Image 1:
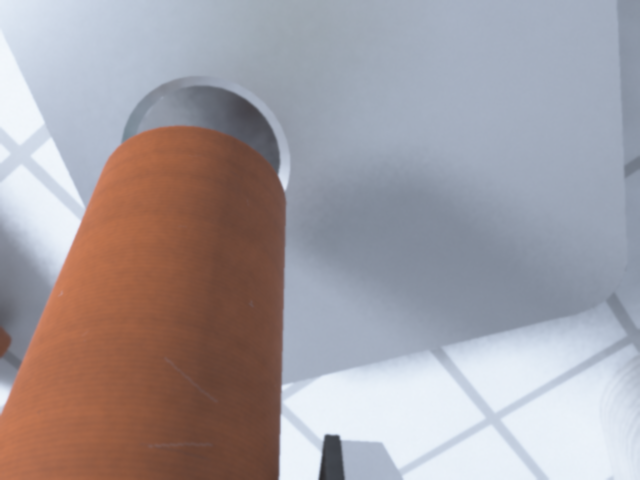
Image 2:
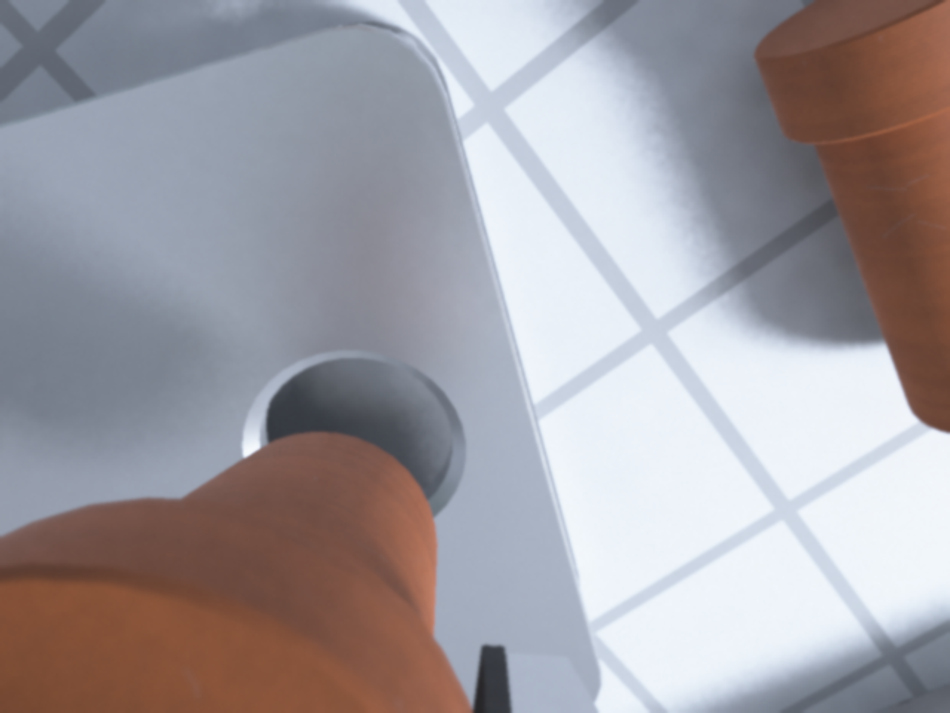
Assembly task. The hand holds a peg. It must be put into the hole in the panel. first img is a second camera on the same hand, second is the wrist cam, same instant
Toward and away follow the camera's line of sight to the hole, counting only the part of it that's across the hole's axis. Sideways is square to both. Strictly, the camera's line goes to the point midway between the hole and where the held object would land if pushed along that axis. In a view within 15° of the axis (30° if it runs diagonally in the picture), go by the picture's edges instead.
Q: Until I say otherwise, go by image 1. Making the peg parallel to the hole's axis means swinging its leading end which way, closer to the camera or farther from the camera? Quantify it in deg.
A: Farther, 19°

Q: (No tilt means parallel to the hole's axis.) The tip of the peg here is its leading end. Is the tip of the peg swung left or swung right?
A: It's swung left.

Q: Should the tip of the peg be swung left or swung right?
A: It should be swung right.

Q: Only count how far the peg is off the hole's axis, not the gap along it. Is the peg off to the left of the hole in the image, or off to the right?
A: It's off to the right.

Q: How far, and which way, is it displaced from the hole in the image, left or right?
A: 2 mm right
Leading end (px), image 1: (195, 203)
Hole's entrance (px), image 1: (206, 162)
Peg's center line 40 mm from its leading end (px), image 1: (145, 448)
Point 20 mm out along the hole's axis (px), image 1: (187, 194)
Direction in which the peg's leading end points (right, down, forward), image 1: [-0.03, -0.70, 0.71]
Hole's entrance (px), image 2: (355, 452)
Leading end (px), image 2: (319, 549)
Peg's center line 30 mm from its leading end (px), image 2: (265, 644)
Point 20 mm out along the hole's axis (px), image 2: (339, 531)
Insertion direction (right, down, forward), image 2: [-0.03, -0.40, 0.92]
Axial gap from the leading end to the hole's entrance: 2.4 cm
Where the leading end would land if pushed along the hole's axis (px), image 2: (342, 451)
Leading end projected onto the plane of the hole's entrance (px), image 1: (216, 163)
